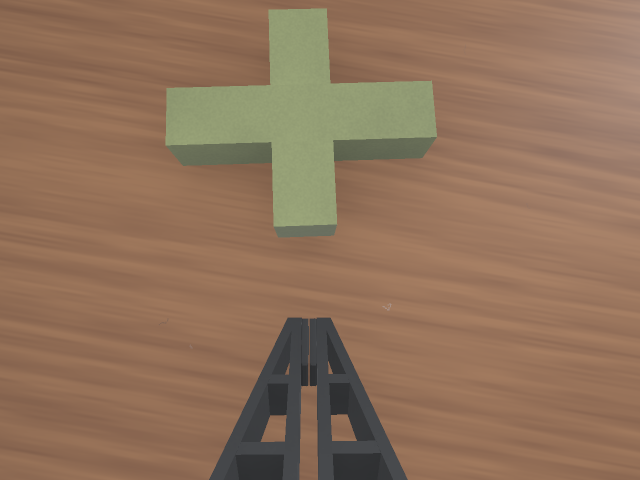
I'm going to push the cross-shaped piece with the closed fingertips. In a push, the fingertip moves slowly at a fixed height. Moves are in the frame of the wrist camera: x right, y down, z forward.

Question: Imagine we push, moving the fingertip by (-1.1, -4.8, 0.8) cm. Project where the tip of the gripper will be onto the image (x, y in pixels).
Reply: (271, 153)

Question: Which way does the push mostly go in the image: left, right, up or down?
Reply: up

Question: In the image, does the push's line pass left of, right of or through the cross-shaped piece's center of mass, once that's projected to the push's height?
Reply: Left of it

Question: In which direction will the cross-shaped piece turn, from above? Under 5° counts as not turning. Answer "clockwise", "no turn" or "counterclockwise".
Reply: clockwise

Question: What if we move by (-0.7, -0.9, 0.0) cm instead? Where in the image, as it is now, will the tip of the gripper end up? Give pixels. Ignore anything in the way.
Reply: (281, 295)

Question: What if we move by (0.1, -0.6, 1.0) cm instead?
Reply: (312, 300)
